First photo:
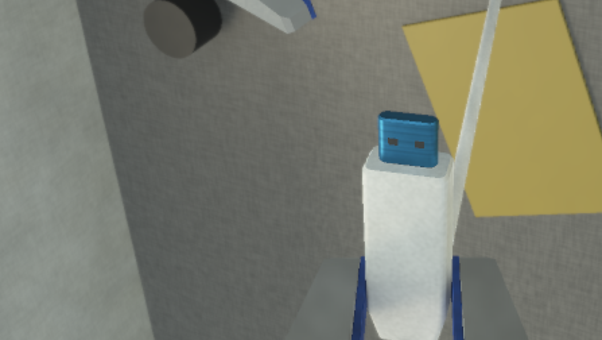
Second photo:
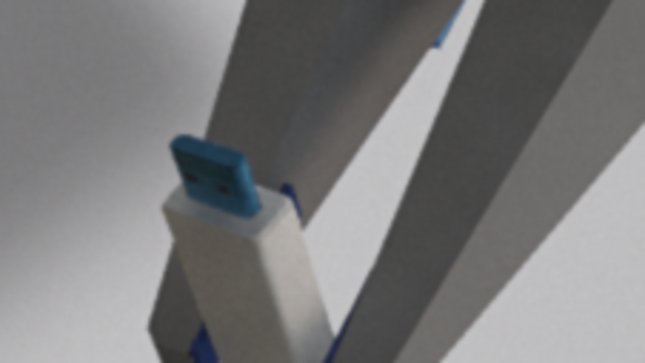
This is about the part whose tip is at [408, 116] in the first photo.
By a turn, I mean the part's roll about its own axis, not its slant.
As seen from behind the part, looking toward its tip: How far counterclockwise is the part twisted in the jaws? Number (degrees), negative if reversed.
+11
